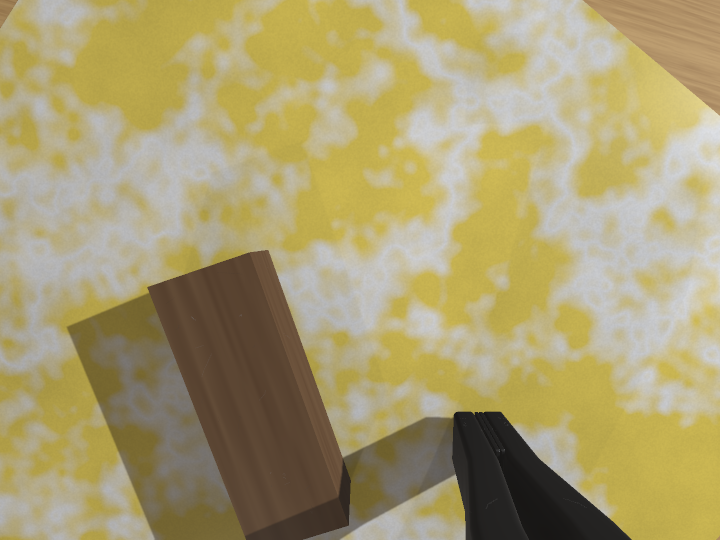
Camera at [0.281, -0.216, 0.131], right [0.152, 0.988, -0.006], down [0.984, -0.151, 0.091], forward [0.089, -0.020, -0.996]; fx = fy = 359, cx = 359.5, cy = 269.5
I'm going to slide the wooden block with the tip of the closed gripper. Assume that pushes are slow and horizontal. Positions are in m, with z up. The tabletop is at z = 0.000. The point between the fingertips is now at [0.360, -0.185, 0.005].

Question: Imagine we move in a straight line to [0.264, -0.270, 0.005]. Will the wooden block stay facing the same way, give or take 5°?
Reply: No
